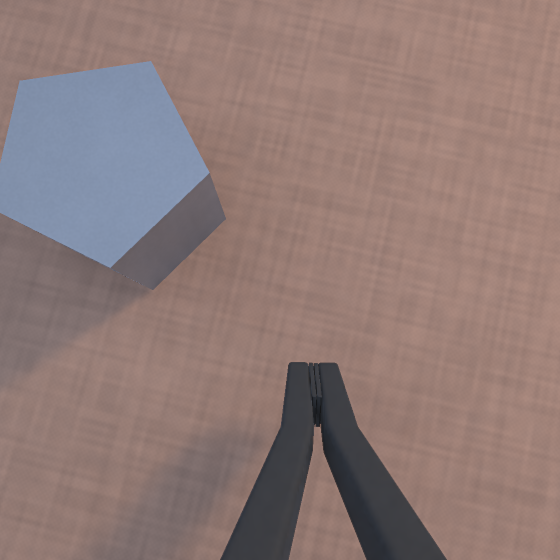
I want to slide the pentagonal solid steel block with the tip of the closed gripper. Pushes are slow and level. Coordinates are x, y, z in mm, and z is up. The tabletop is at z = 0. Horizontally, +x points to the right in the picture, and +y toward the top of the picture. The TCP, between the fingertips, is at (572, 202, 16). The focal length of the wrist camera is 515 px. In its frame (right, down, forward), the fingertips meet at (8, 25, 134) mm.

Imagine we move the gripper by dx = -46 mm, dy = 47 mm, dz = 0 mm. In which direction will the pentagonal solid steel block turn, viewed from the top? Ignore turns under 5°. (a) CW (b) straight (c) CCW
b
